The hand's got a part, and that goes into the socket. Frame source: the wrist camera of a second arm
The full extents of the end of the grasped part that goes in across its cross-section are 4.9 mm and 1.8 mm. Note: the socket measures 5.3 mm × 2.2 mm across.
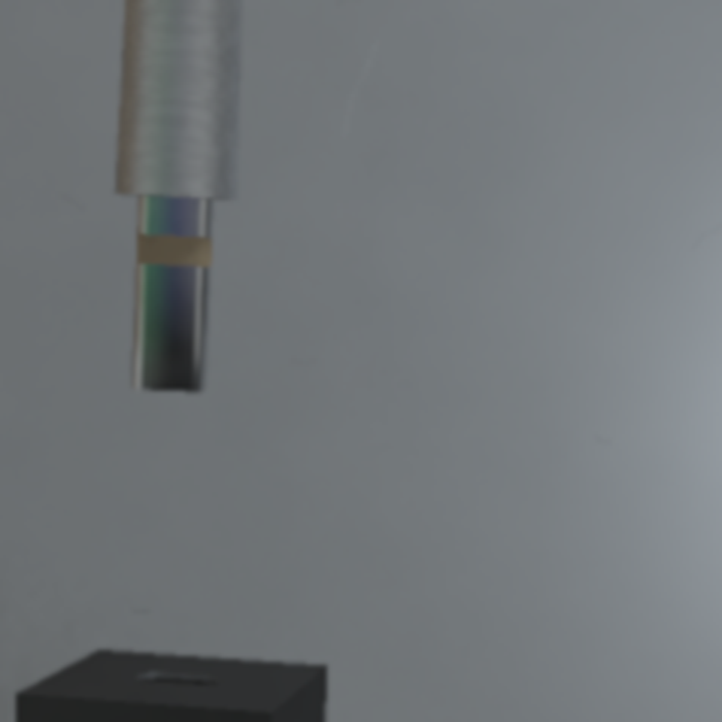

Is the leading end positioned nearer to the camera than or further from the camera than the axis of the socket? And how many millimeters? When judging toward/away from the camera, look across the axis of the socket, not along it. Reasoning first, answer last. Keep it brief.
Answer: Leading end at [168, 390], socket at [179, 678]
Gap along the axis ≈ 18.9 mm
Pushed straight in, it lands at [161, 673]
Its miss has a component of 4.9 px further from the camera
Scale that way ≈ 3.49 px/mm
Offset = 4.9 / 3.49 = 1.4 mm
Answer: 1.4 mm further

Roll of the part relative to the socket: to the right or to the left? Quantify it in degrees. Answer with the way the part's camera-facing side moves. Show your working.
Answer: Across its leading end, its midline runs from [131, 388] to [205, 392]
Matched to the socket, that would run from [133, 388] to [204, 392]
So it's rolled about 12° to the right
Answer: 12 degrees right

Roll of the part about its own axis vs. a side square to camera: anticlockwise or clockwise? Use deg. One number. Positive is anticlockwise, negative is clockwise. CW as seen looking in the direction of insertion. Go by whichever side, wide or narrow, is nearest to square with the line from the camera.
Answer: -7

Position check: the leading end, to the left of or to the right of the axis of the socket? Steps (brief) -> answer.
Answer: Leading end at [168, 390], socket at [179, 678]
Gap along the axis ≈ 18.9 mm
Pushed straight in, it lands at [161, 673]
Its miss has a component of 18.5 px to the left
Scale that way ≈ 15.39 px/mm
Offset = 18.5 / 15.39 = 1.2 mm
Answer: Left
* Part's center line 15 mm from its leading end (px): [177, 162]
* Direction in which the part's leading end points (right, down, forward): [-0.05, 1.00, 0.05]
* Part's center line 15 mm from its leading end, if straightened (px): [175, 162]
